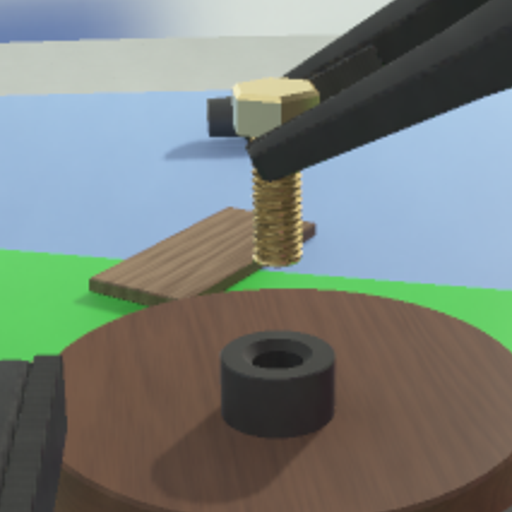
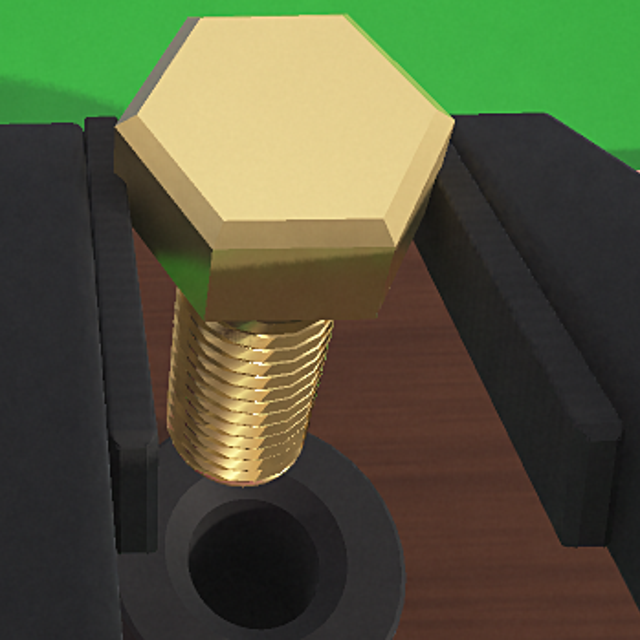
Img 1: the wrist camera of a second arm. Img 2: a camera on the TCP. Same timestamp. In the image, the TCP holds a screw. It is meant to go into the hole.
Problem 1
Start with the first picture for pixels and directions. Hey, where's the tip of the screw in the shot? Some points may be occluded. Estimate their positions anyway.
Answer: (277, 259)

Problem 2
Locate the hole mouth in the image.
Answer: (277, 353)

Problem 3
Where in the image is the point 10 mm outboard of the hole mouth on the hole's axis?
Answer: (277, 309)

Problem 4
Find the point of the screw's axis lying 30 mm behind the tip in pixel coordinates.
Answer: (275, 111)

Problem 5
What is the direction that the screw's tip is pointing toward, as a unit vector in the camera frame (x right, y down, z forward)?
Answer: [0.04, 0.94, 0.34]

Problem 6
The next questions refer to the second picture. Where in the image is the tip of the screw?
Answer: (235, 422)

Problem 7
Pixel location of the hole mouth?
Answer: (255, 552)

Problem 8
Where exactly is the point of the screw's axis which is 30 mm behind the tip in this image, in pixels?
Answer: (277, 167)

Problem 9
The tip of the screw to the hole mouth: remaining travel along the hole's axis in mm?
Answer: 22.2 mm

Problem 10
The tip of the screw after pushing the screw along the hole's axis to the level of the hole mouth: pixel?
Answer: (214, 551)

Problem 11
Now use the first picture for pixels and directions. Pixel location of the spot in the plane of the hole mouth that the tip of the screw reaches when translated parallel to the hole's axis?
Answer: (278, 360)

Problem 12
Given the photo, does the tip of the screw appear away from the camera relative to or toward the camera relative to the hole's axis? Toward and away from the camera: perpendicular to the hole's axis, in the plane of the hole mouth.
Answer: Toward

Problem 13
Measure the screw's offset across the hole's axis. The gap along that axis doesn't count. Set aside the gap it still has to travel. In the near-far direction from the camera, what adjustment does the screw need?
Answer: Move it farther from the camera.
